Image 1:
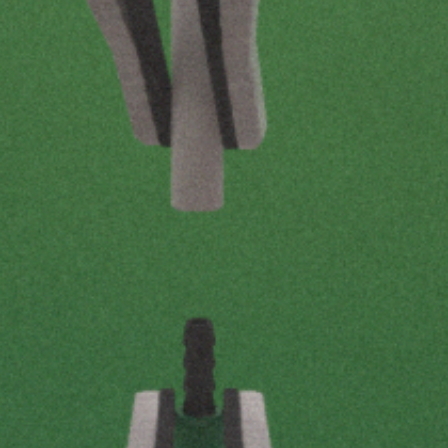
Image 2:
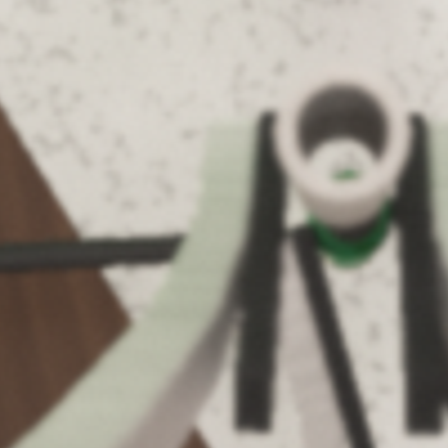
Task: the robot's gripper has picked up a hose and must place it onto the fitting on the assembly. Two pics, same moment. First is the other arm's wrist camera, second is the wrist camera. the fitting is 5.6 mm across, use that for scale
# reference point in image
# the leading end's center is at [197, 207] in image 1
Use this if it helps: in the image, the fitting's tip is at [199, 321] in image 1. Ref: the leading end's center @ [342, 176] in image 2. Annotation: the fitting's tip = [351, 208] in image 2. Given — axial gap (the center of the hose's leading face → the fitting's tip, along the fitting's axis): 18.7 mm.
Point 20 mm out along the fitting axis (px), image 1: [199, 201]
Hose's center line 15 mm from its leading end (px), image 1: [197, 113]
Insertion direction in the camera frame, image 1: [0.00, 0.98, 0.20]
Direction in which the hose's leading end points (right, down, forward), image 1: [0.00, 0.98, 0.20]
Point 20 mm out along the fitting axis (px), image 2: [352, 198]
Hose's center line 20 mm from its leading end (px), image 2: [342, 159]
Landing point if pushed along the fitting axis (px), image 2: [342, 188]
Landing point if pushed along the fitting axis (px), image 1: [197, 317]
